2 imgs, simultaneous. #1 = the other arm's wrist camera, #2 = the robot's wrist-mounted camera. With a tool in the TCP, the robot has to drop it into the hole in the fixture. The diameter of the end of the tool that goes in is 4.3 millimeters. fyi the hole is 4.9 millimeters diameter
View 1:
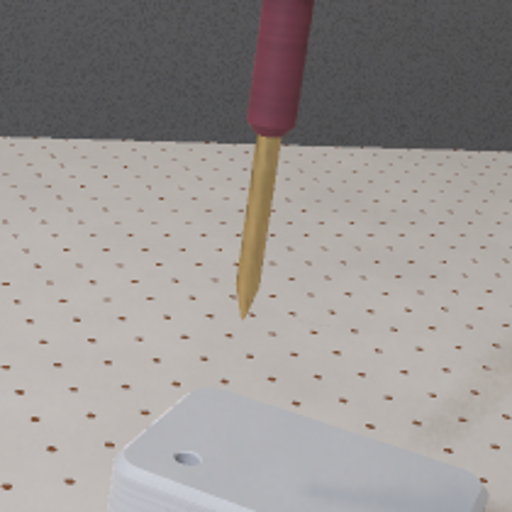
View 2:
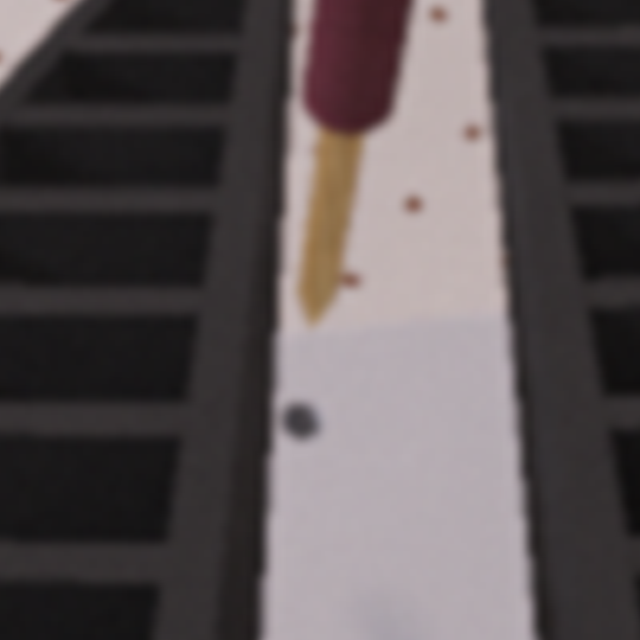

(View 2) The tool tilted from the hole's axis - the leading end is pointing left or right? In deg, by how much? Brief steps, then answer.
Leading end at [311, 327]
30 mm back along its center line: [341, 137]
If it were straight, that would be at [335, 149]
The difference has a component of 4.8 px right
At about 11.5 px/mm, that's 4.8 / 11.5 = 0.4 mm
Its top leans asin(0.4 / 30) = 1° that way, so its leading end points left
=> left, 1°
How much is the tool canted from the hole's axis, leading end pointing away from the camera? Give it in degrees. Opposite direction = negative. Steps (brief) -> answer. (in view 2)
If it were straight, the tool would be seen about 31° from end-on
It's seen about 34° from end-on
Its top leans 34 - 31 = 3° farther from the camera, so its leading end points closer to the camera
=> -3
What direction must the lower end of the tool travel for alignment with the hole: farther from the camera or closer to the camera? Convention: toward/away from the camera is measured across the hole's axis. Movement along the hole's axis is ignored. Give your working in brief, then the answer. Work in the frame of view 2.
View 2: leading end at [311, 327], hole at [302, 419]
View 1: leading end at [242, 319], hole at [187, 457]
Let g be the gap along the axis, d the offset away from view 2's camera, and s the offset to the right in view 2
s ≈ -0.3 mm
In view 2 it looks 9.2 mm out along the axis: 0.48 g + 0.88 d = 9.2
In view 1 it looks 26.0 mm out along the axis: 0.87 g + 0.28 d + 0.4 s = 26.0
Solving: g = 32.3 mm, d = -7.2 mm
=> farther
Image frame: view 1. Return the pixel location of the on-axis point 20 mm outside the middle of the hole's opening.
[202, 365]
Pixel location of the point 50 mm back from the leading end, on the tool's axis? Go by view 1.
[283, 35]
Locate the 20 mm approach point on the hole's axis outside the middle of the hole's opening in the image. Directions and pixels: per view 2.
[314, 329]
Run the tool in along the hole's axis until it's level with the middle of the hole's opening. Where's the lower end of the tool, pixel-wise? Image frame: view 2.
[291, 475]
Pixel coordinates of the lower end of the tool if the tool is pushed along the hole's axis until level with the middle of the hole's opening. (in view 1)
[215, 474]
